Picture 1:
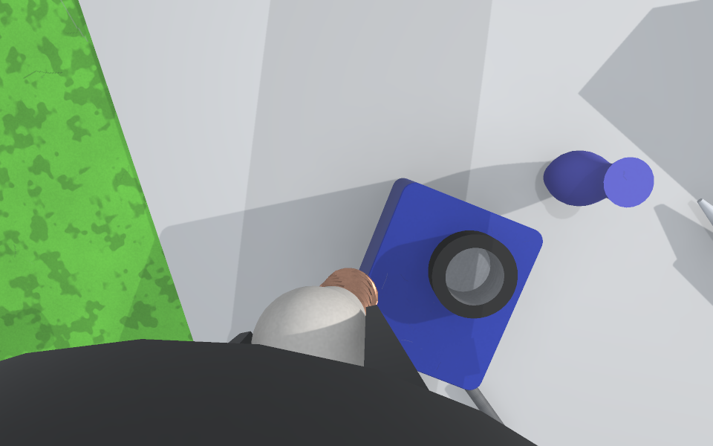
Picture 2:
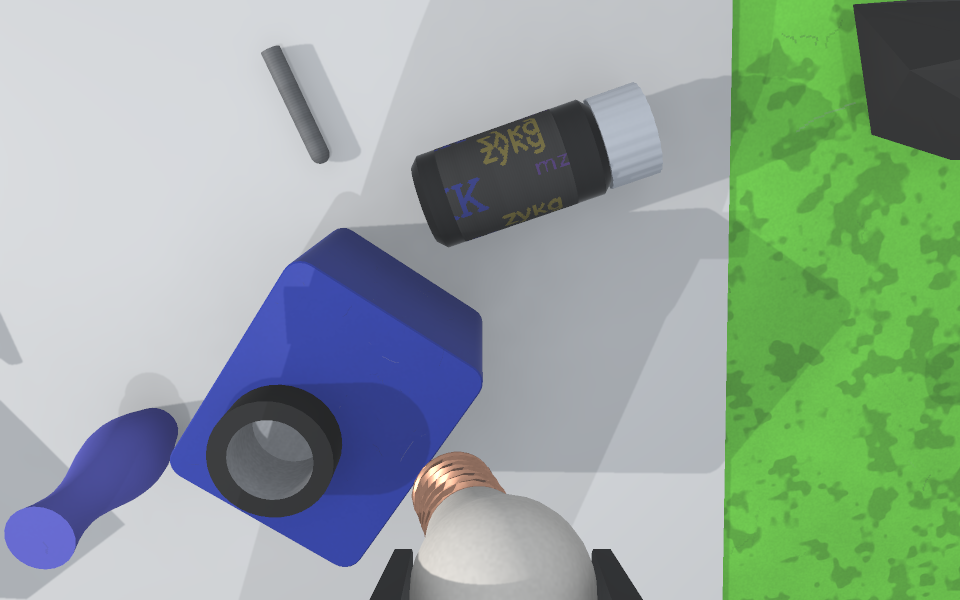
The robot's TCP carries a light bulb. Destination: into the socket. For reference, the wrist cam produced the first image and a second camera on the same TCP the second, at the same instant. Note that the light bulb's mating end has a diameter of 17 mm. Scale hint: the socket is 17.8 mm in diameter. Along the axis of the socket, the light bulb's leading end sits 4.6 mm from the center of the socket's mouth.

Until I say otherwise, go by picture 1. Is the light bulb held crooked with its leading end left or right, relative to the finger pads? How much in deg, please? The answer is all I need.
15 degrees right
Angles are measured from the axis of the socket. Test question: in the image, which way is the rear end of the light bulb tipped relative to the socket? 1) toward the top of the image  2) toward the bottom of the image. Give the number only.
2
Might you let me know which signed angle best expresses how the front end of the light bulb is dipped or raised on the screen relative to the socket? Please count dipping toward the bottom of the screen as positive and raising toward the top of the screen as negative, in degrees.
-6°
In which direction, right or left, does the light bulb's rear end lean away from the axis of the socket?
Left
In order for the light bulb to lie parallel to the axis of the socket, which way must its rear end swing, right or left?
Right
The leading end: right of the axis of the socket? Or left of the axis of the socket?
Left
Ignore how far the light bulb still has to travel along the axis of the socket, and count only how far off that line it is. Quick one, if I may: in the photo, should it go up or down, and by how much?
Up, 4.1 mm
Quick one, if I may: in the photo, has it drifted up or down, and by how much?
Down, 4.1 mm
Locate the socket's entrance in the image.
[474, 276]
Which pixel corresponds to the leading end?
[350, 293]
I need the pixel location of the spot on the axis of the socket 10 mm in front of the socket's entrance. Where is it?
[482, 284]
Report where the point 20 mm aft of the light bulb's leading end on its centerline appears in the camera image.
[331, 321]
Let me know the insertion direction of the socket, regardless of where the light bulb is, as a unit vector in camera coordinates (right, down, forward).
[0.01, -0.12, 0.99]
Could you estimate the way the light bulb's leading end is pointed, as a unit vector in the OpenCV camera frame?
[0.24, -0.23, 0.94]
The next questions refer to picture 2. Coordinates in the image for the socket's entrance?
[269, 460]
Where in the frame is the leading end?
[453, 489]
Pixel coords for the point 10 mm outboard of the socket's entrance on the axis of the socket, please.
[254, 485]
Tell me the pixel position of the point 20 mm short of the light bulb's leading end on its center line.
[478, 540]
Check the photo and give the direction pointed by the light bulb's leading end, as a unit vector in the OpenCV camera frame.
[-0.25, -0.18, 0.95]
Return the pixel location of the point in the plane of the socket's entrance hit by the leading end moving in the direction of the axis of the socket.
[453, 478]
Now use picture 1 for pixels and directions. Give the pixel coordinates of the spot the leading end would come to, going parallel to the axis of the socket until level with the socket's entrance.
[351, 289]
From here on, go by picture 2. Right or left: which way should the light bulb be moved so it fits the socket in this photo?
left
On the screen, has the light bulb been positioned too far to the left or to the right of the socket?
It has been positioned too far to the right.
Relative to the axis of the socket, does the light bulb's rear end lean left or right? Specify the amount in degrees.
13 degrees right
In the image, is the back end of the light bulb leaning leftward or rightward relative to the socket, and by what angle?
Rightward, 13°
